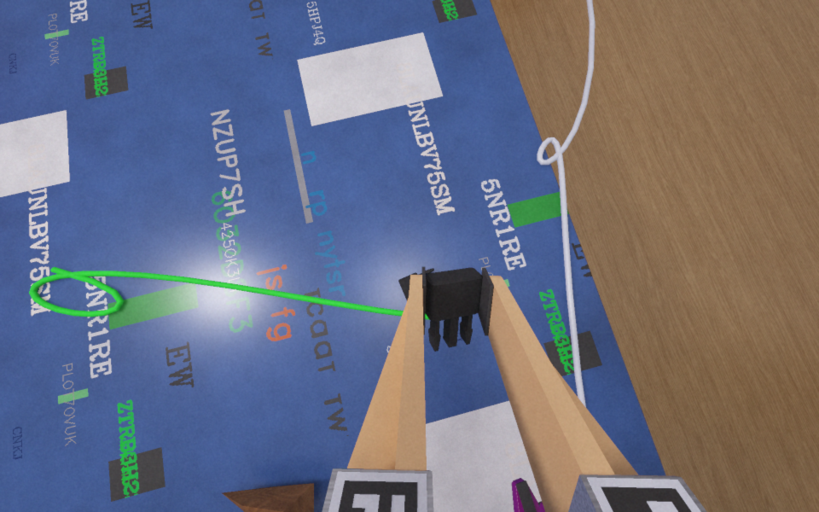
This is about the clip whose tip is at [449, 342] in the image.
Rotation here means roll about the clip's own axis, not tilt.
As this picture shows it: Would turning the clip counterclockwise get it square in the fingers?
no

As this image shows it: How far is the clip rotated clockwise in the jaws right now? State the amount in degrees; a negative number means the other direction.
-19

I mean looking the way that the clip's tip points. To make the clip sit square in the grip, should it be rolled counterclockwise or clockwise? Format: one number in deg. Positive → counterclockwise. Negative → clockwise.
-19

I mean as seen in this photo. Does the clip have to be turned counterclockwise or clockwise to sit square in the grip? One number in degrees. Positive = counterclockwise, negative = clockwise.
-19
